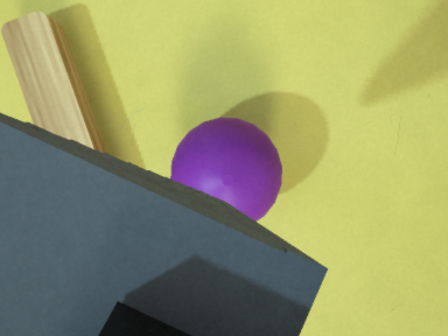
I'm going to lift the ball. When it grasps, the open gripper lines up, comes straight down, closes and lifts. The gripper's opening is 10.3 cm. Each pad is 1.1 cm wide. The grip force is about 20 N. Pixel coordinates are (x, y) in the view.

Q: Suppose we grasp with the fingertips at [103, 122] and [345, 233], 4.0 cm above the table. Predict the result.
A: It slips out of the fingers as they lift.
